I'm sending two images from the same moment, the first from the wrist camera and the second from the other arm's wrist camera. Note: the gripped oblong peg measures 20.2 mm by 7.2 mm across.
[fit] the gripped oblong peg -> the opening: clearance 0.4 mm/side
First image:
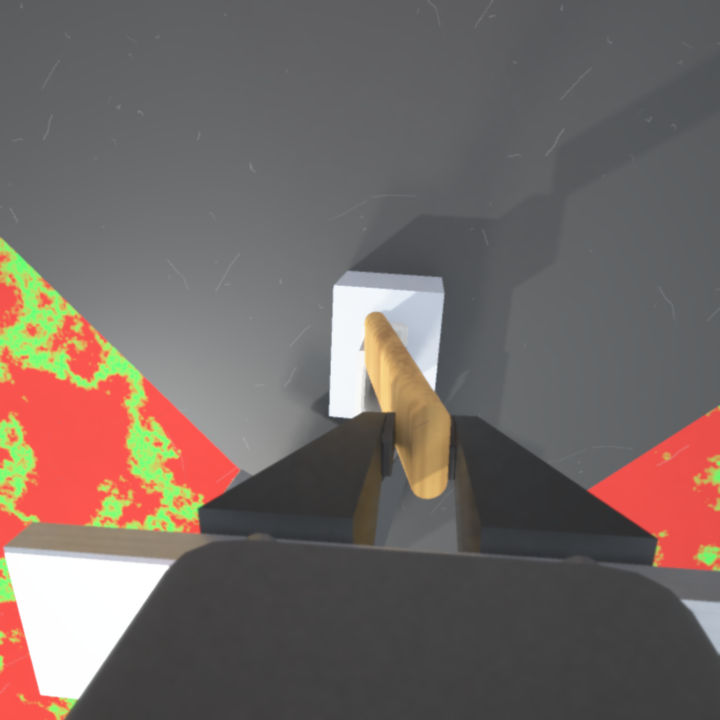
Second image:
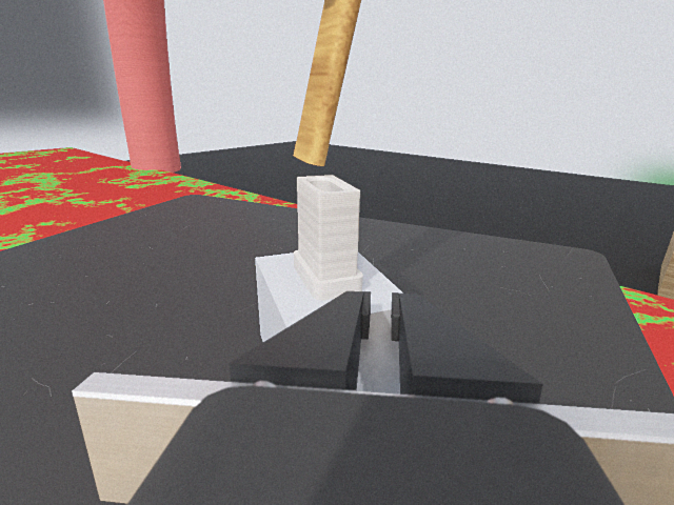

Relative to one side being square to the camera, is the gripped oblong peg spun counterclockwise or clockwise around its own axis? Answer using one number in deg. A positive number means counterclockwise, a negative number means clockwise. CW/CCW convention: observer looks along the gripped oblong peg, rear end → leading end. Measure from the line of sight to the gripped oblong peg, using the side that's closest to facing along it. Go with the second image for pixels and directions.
21

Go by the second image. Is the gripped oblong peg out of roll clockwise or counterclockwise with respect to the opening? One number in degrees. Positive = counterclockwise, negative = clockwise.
3

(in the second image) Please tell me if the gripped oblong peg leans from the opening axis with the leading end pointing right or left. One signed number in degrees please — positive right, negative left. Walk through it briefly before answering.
Leading end at [308, 160]
50 mm back along its center line: [339, 12]
If it were straight, that would be at [306, 4]
The difference has a component of 33.8 px right
At about 3.04 px/mm, that's 33.8 / 3.04 = 11.1 mm
Its rear end leans asin(11.1 / 50) = 13° that way, so its leading end points left
Answer: -13

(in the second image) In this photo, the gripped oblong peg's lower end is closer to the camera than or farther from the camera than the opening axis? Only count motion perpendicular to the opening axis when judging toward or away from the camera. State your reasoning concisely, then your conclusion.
The second image: leading end at [308, 160], opening at [326, 183]
The first image: leading end at [375, 341], opening at [375, 389]
Let g be the gap along the axis, d the offset away from the second image's camera, and s the offset to the right in the second image
s ≈ -6.3 mm
In the second image it looks 8.4 mm out along the axis: 0.98 g + 0.21 d + 0.01 s = 8.4
In the first image it looks -14.9 mm out along the axis: 0.37 g - 0.92 d + 0.13 s = -14.9
Solving: g = 4.9 mm, d = 17.3 mm
Answer: farther

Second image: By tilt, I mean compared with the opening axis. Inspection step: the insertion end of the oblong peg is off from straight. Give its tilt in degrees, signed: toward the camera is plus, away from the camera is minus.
4°

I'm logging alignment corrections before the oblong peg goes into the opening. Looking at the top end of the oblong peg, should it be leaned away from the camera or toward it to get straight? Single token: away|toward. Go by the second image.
toward
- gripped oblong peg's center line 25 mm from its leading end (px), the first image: [388, 367]
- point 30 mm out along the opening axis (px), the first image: [366, 426]
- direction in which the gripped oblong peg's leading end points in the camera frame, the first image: [-0.12, -0.32, 0.94]
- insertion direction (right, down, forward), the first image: [0.12, -0.31, 0.94]
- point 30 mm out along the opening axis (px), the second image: [326, 87]
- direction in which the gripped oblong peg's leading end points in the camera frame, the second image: [-0.23, 0.93, 0.29]
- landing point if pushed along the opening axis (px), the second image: [308, 173]
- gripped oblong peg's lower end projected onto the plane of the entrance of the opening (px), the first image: [376, 337]
